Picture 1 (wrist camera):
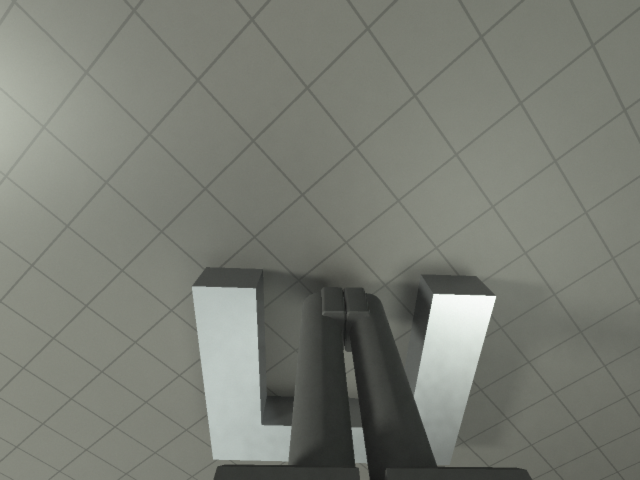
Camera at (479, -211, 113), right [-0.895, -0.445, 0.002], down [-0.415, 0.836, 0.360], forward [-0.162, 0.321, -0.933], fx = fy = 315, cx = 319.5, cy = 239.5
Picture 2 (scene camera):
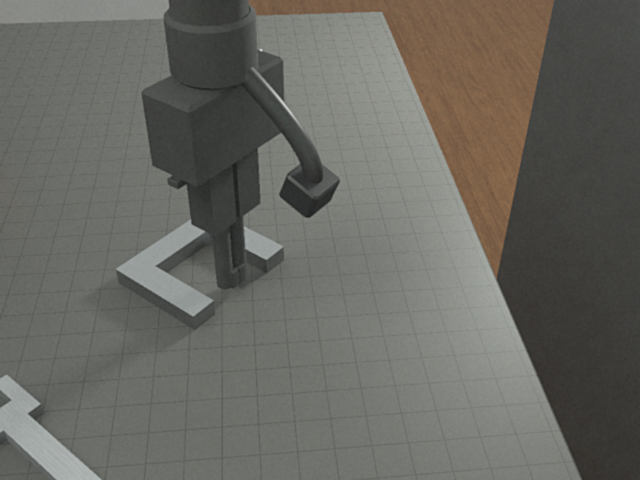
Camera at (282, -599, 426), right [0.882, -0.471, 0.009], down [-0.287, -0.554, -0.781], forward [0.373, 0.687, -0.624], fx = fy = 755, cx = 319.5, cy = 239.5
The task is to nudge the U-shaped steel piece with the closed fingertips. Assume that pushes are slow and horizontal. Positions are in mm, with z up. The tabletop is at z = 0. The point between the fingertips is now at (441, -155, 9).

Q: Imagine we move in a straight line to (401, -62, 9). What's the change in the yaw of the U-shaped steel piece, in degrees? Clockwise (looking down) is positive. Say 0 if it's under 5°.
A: 0
